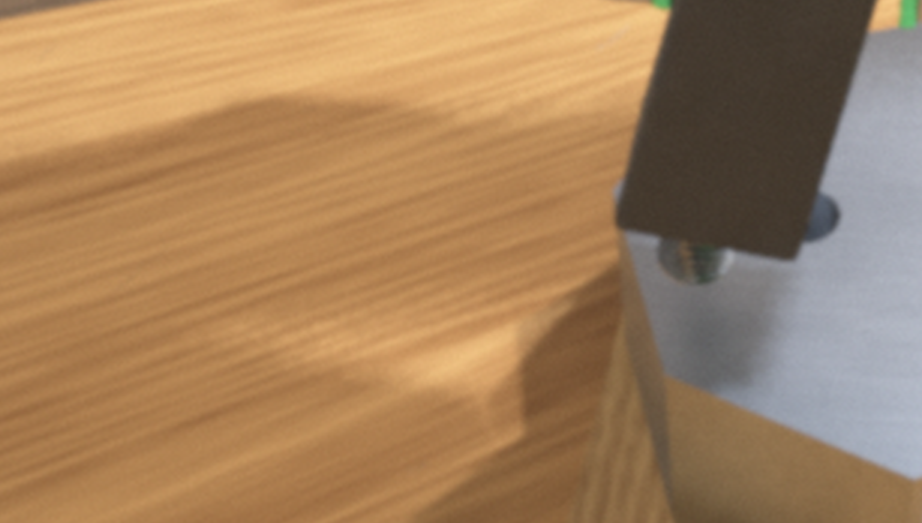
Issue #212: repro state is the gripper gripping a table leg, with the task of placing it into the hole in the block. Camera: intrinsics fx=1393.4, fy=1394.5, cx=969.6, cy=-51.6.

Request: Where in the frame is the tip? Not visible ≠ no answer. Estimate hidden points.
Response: (693, 257)
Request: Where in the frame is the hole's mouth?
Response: (801, 215)
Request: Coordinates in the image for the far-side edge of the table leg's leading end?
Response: (695, 227)
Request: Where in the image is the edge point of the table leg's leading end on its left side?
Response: (656, 254)
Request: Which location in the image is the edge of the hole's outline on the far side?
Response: (800, 188)
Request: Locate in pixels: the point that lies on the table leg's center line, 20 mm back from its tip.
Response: (723, 159)
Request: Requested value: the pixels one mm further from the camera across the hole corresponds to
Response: 5.1
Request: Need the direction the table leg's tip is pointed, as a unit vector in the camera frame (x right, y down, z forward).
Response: [-0.30, 0.73, 0.61]
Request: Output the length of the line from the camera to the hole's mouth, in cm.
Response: 20.4 cm
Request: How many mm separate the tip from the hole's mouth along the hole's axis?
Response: 6.3 mm
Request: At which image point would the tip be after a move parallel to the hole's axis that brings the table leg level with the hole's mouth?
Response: (694, 290)
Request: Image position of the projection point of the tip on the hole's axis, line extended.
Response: (802, 183)
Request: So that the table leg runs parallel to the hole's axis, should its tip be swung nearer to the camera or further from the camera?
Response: Nearer
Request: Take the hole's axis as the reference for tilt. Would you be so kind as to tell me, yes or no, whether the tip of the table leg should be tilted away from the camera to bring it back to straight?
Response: No
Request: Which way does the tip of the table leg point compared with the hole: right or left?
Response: Left
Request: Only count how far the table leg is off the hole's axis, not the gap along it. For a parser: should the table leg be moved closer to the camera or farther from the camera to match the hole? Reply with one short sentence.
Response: It should be moved farther from the camera.
